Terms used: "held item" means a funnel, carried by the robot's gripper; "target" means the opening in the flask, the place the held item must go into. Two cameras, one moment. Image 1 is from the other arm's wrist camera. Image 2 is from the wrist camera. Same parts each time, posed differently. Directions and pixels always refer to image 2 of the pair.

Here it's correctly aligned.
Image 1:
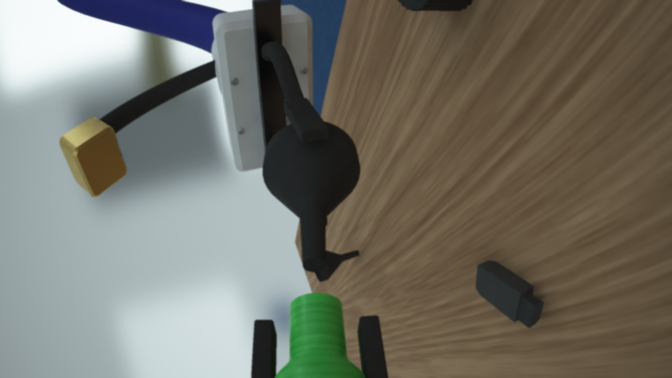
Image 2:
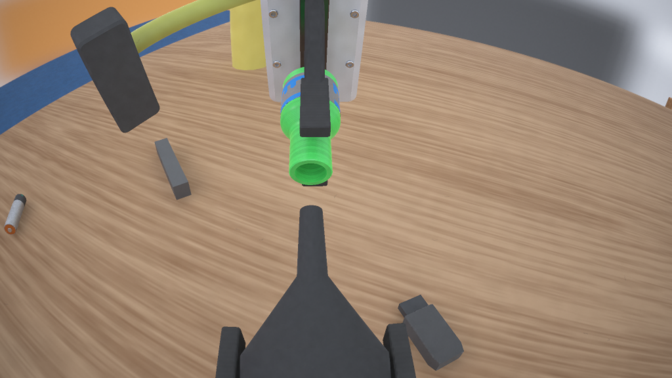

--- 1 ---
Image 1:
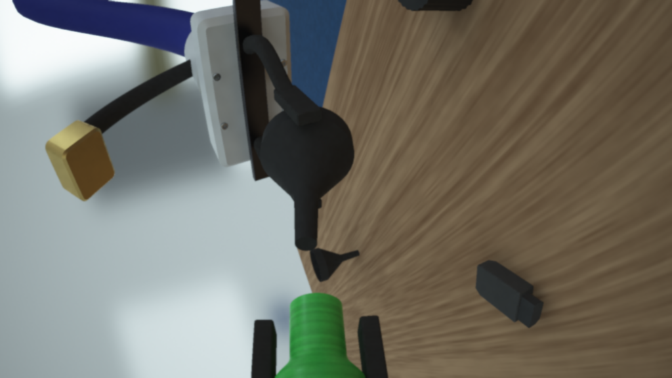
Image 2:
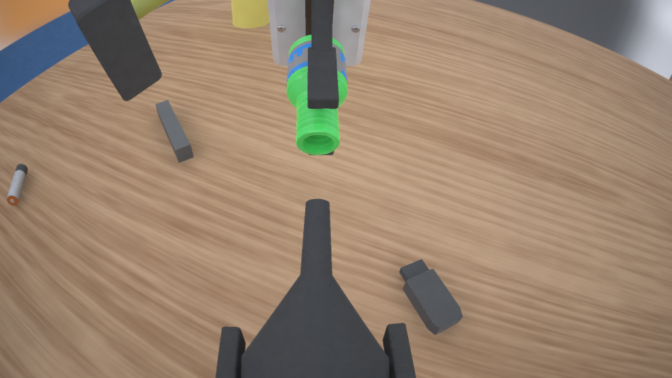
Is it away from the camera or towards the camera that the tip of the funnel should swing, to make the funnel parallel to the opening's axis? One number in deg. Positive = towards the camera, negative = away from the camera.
-1

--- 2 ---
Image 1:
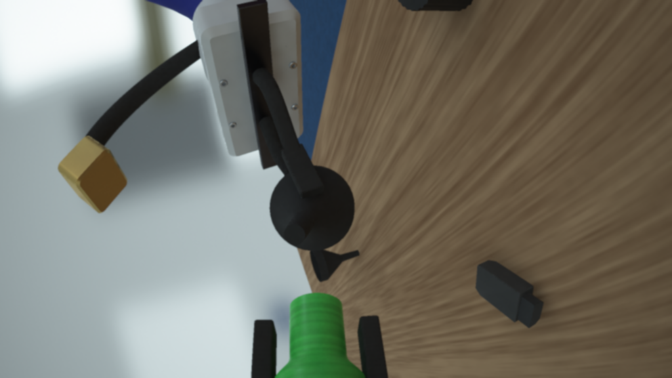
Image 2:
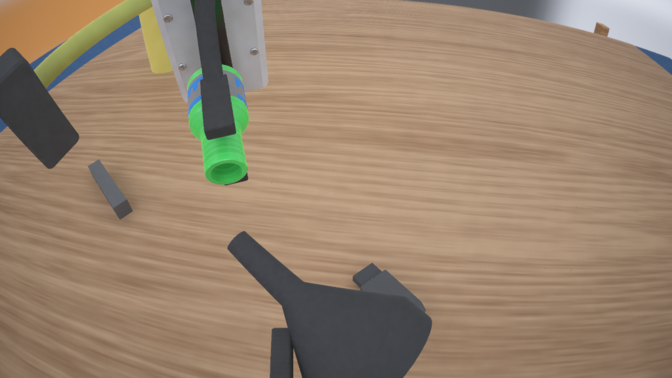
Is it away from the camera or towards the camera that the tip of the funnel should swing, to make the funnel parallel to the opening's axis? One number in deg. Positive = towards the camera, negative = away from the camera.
-5
